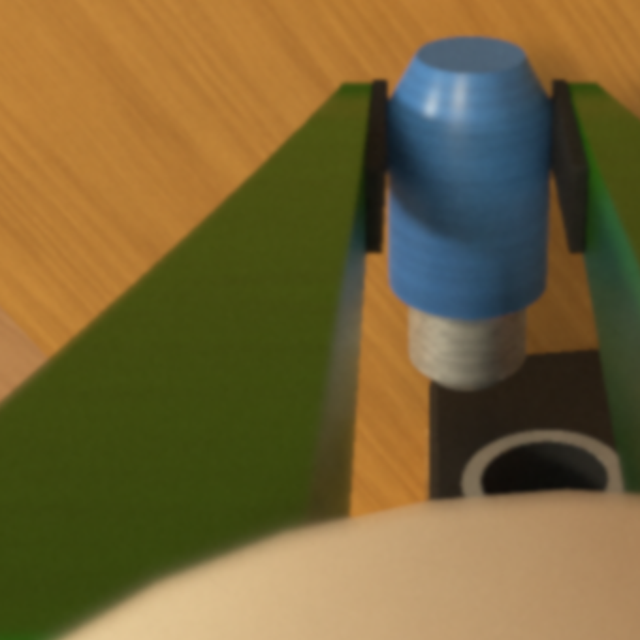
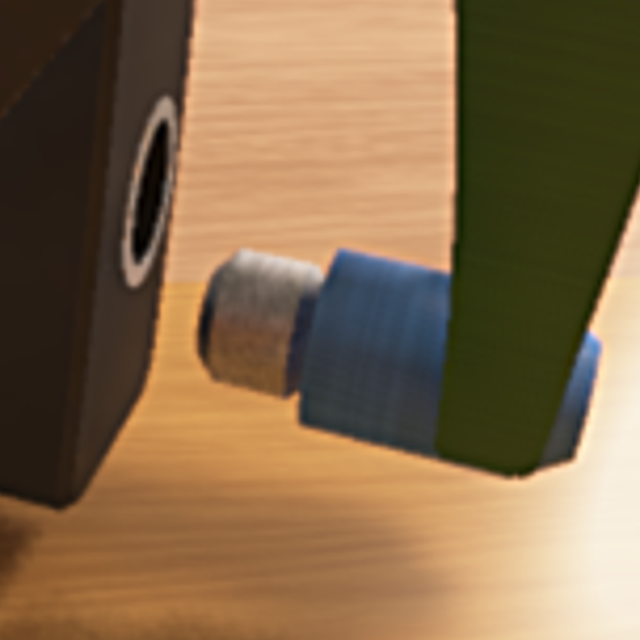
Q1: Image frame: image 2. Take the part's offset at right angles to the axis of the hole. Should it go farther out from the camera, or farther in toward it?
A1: Farther in toward the camera, 14.8 mm.
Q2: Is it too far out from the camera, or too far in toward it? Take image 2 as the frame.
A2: Too far out from the camera, 14.8 mm.
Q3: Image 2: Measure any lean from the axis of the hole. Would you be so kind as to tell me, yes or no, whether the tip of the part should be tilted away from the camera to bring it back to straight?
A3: No
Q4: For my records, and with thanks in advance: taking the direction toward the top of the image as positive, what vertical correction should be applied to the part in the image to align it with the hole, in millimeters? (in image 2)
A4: +12.0 mm
